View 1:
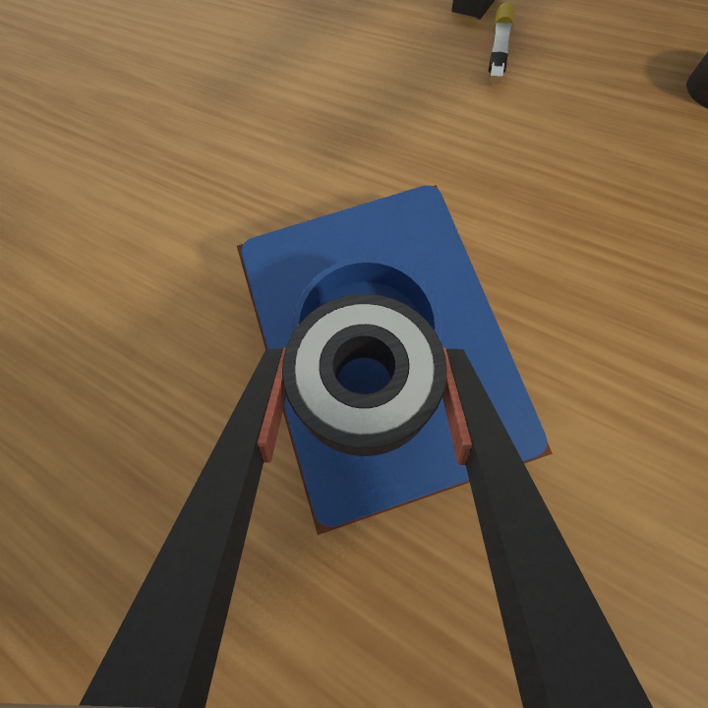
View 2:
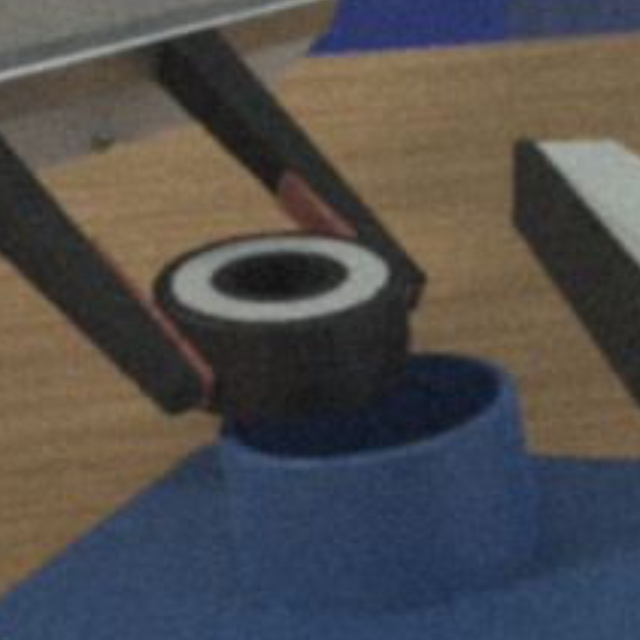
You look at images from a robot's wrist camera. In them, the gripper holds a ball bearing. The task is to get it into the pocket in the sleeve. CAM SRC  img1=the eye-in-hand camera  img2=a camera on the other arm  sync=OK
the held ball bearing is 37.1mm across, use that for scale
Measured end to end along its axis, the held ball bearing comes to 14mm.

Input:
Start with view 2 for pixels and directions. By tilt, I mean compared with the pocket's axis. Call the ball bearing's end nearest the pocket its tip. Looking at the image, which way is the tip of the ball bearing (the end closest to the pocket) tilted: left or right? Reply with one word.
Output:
left
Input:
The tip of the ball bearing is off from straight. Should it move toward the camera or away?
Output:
toward
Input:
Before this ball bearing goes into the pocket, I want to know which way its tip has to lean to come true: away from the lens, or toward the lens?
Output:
Toward the lens
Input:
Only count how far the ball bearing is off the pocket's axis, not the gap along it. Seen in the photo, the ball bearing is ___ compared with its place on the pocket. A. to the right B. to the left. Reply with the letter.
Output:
B
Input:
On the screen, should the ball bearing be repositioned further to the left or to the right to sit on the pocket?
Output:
It should be repositioned further to the right.
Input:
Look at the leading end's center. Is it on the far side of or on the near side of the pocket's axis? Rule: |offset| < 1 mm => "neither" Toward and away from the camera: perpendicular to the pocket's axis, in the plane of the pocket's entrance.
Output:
Far side
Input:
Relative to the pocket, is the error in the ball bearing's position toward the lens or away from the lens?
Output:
Away from the lens
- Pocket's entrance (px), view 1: [366, 325]
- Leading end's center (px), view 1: [363, 382]
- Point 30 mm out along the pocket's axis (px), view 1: [368, 281]
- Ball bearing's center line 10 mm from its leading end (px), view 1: [364, 369]
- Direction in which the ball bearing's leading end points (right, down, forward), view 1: [0.03, 0.38, 0.92]
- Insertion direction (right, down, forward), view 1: [0.02, 0.21, 0.98]
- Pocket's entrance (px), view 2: [364, 402]
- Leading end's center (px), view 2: [284, 362]
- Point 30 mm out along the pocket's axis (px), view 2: [324, 192]
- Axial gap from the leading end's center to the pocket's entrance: 3 mm
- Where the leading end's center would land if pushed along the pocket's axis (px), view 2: [289, 384]
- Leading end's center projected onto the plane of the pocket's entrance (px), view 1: [363, 384]
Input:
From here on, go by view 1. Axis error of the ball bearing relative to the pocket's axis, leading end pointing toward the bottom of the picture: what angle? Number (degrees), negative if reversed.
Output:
10
